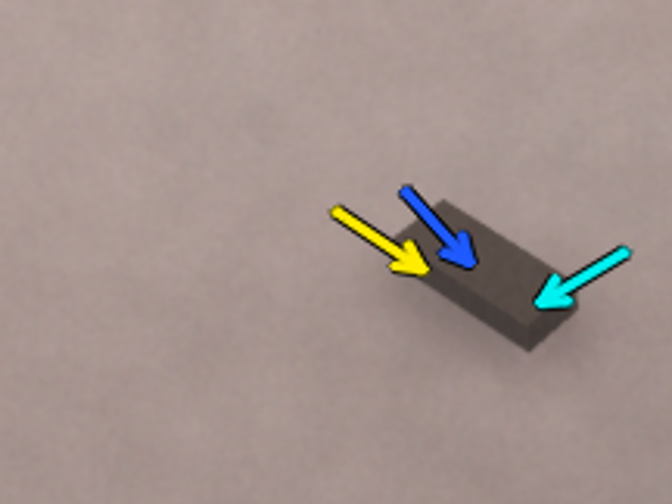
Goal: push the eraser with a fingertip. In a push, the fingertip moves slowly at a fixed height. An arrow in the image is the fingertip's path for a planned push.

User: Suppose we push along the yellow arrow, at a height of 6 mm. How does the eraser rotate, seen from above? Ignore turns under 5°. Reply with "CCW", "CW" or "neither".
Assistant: CCW
